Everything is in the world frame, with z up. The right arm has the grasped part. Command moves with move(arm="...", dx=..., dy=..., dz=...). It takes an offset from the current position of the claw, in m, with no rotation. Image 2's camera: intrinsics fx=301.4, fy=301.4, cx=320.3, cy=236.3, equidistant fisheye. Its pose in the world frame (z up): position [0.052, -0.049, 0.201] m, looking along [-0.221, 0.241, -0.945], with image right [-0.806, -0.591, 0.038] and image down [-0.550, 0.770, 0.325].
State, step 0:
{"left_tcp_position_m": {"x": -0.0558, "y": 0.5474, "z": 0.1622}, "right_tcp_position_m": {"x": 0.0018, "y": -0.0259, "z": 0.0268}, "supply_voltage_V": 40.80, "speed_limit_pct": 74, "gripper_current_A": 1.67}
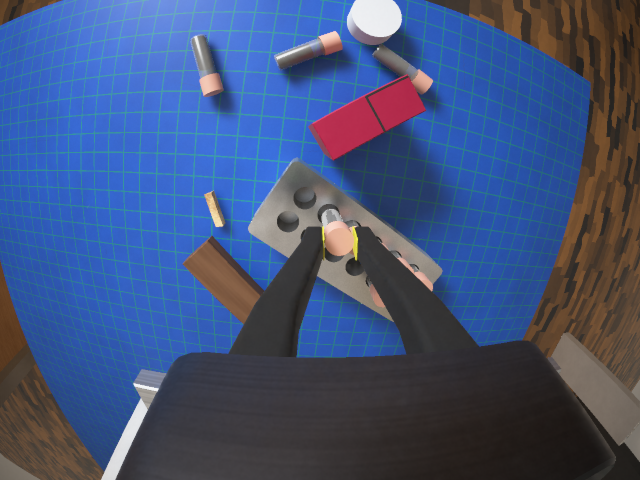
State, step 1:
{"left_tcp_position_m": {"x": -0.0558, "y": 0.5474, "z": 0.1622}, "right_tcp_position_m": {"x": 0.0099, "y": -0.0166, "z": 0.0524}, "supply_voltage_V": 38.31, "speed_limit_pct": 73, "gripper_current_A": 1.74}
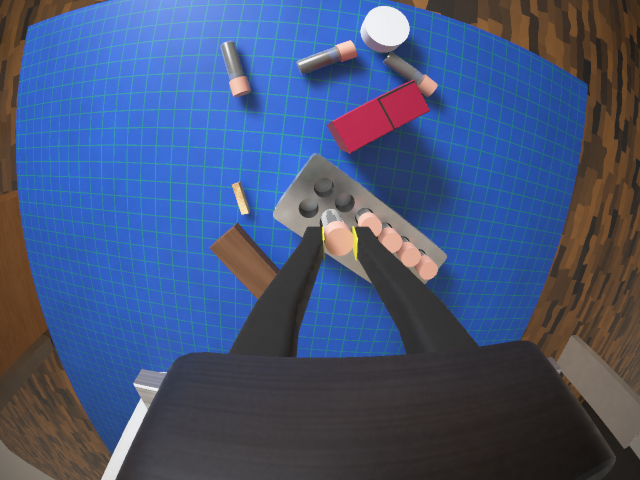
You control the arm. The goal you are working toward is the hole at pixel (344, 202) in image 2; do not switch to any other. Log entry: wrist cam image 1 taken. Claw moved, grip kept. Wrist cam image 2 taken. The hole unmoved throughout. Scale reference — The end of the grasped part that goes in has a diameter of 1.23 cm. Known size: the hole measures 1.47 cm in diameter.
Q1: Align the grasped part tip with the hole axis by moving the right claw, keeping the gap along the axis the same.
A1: move(arm="right", dx=-0.0080, dy=-0.0100, dz=0.0000)
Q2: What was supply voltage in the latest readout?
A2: 38.31 V
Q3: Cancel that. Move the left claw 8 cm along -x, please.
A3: move(arm="left", dx=-0.0800, dy=0.0000, dz=0.0000)
